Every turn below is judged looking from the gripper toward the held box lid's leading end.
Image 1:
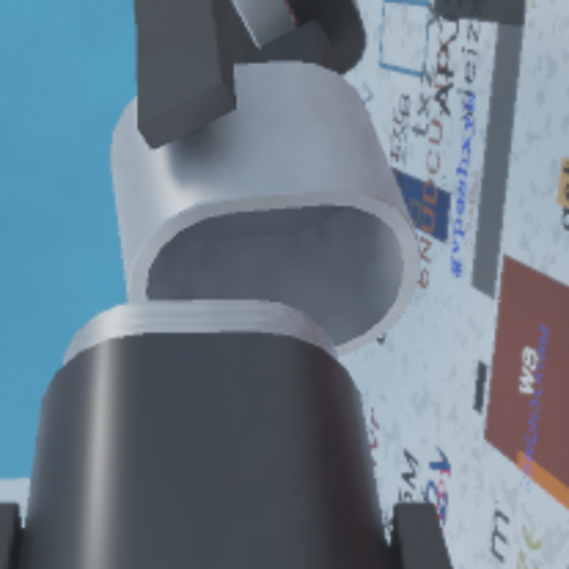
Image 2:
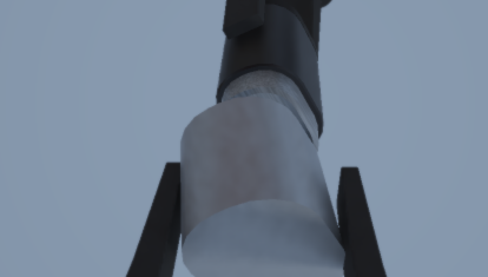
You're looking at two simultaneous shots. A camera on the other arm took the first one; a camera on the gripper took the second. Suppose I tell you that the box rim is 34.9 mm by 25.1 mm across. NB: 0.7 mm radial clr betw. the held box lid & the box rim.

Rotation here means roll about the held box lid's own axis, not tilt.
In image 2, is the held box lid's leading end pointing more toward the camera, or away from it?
Away
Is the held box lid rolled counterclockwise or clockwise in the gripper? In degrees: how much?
Counterclockwise, 27 degrees
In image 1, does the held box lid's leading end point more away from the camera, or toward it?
Toward
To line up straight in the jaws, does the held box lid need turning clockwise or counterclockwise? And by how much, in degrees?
Clockwise, 27 degrees
